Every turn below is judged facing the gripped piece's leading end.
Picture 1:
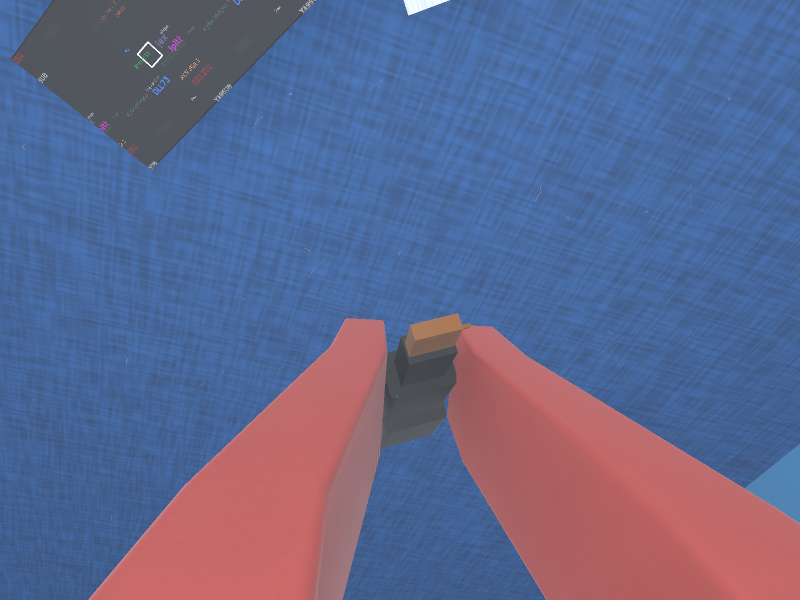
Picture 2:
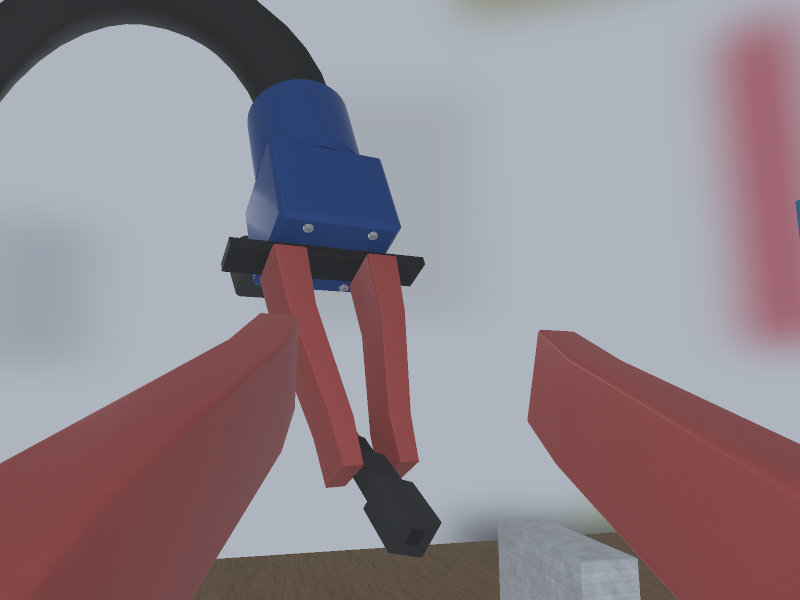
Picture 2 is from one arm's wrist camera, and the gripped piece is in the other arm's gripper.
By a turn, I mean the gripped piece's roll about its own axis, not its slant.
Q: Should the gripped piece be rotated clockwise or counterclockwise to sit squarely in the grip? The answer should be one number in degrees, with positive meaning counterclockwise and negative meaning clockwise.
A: 18
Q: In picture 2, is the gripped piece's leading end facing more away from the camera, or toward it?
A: Toward
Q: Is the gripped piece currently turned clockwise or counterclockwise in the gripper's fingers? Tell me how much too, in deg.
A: Clockwise, 18 degrees
